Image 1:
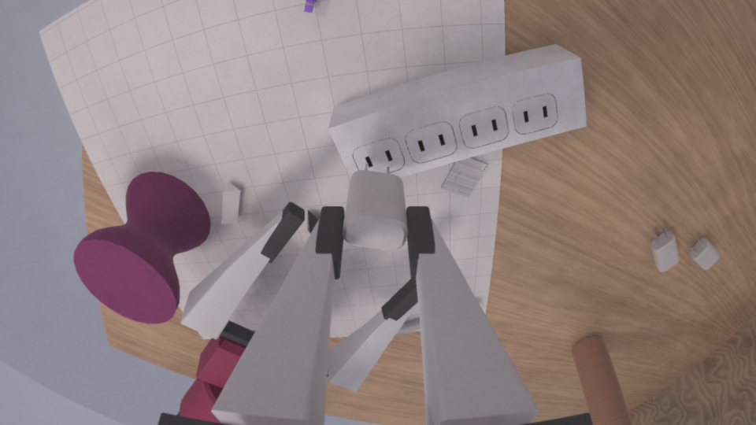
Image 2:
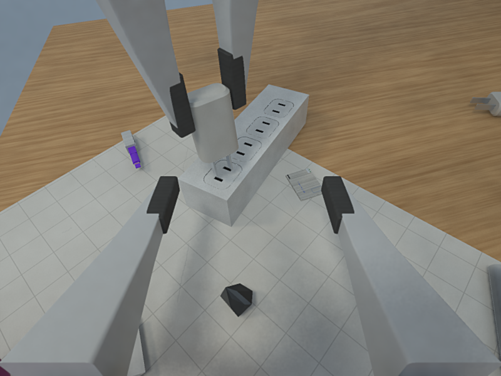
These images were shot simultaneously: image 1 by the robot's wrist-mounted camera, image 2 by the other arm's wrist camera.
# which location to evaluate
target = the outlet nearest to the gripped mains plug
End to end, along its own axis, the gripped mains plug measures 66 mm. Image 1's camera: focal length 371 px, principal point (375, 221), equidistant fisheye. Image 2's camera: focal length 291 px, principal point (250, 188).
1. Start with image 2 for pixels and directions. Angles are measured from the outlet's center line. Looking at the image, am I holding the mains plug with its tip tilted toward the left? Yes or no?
No

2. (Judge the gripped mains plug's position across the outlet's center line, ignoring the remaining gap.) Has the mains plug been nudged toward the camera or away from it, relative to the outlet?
Toward it

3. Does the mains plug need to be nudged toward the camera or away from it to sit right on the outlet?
Away from it

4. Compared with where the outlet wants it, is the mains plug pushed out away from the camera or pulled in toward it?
Pulled in

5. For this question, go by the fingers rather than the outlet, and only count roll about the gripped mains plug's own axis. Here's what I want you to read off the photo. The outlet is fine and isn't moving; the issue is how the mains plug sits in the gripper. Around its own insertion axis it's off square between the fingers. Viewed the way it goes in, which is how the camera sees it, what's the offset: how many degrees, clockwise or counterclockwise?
9 degrees clockwise

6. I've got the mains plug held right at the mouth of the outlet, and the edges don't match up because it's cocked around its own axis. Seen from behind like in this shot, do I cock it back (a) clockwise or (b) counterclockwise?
b

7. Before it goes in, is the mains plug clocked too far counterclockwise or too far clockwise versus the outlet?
clockwise

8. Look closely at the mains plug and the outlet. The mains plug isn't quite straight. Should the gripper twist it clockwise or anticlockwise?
anticlockwise

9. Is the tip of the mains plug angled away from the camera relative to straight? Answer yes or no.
no
